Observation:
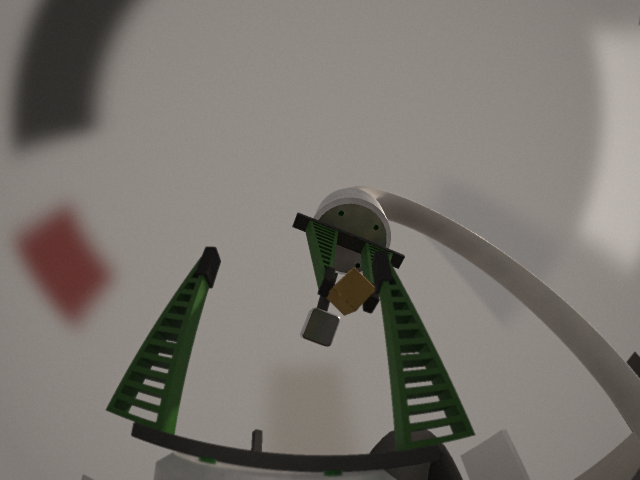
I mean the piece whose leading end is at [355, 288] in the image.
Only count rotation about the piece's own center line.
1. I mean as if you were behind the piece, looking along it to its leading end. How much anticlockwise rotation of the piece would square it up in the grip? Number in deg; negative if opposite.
-25
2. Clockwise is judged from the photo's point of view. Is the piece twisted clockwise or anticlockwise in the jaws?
clockwise
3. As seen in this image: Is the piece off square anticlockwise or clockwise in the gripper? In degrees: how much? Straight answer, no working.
clockwise, 25°
